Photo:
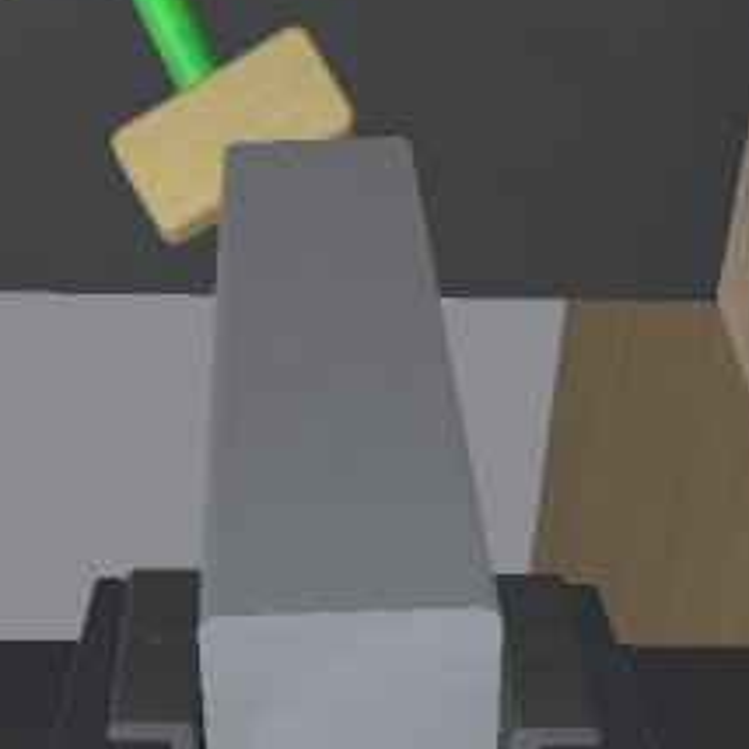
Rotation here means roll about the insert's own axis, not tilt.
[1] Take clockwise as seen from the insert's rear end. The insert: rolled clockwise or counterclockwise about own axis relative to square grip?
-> Counterclockwise
